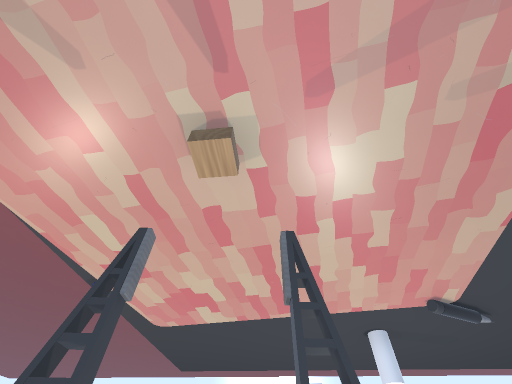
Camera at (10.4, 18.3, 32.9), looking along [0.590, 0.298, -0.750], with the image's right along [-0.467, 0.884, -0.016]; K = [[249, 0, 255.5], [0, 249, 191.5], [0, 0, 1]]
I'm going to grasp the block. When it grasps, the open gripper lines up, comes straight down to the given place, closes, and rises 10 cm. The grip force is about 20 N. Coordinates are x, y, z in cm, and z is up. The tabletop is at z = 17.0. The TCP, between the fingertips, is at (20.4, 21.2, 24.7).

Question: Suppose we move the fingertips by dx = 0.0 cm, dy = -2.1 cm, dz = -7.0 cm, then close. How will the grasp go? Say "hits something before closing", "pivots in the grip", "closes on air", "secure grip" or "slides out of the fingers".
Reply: secure grip

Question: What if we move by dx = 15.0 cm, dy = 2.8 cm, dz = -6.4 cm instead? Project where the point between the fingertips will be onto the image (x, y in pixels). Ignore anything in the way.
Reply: (197, 272)

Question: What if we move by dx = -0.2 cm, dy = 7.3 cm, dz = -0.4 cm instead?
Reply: (331, 263)

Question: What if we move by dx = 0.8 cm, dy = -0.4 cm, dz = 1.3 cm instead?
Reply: (199, 260)

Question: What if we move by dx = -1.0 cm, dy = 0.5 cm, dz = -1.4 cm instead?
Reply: (236, 206)

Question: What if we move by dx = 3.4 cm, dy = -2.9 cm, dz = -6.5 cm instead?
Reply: (175, 179)

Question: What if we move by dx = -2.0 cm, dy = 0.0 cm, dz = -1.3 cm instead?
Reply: (235, 192)

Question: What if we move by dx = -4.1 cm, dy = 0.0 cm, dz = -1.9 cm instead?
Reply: (254, 155)

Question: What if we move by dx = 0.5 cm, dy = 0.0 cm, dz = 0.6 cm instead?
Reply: (212, 247)
